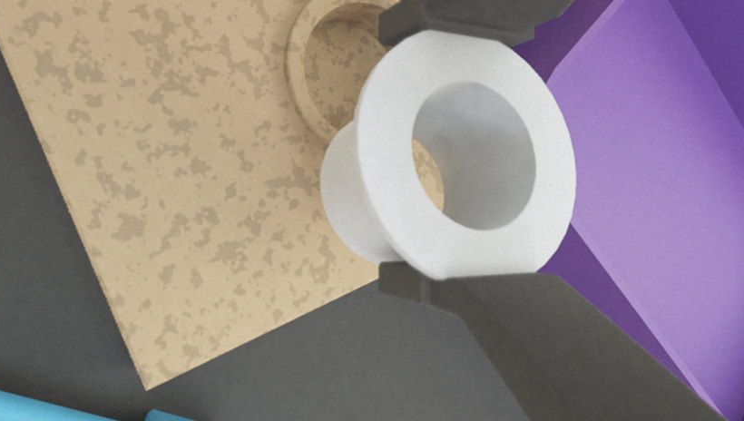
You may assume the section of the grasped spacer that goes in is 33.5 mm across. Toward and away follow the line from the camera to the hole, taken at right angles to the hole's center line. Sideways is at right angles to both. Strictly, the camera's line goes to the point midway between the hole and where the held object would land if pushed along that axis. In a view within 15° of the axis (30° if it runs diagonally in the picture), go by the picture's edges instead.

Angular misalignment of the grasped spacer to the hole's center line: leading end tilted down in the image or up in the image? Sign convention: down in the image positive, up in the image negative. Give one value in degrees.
+7

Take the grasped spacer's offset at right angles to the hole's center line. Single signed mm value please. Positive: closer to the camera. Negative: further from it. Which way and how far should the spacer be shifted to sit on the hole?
-14.1

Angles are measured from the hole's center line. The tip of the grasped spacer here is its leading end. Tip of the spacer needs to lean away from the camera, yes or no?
Yes
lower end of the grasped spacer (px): (392, 189)
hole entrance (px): (373, 71)
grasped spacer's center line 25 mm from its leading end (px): (462, 160)
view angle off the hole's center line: 31°
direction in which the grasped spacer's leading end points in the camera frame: [-0.44, 0.16, 0.88]
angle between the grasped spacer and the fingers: 9°
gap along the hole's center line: 15.4 mm
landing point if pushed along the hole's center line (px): (361, 193)
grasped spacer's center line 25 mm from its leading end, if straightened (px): (462, 179)
